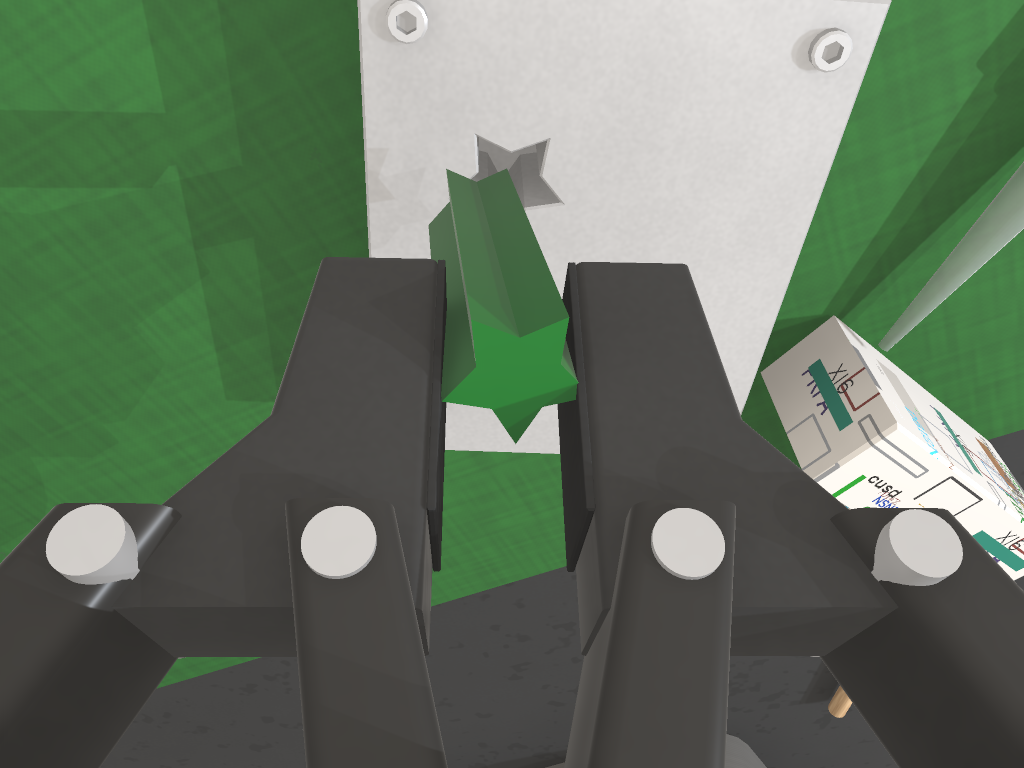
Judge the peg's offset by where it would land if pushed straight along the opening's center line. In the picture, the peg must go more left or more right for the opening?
More right

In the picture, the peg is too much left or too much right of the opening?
Too much left

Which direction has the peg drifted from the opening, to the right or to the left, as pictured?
It has drifted to the left.

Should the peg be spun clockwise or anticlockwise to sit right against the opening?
clockwise

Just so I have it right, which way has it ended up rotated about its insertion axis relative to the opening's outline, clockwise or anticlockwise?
Anticlockwise

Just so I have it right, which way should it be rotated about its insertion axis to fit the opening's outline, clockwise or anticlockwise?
Clockwise

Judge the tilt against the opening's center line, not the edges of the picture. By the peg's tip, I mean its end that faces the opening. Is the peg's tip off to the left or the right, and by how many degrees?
The left, 5°

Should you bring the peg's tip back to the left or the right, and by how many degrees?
The right, 5°

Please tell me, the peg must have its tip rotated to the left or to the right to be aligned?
To the right.

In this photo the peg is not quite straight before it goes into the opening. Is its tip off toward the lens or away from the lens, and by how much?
Away from the lens, 10°

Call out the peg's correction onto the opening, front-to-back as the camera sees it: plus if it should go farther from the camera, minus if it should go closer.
+1.6 mm

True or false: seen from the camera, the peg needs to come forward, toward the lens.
False

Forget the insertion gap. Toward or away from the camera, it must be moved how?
Away from the camera
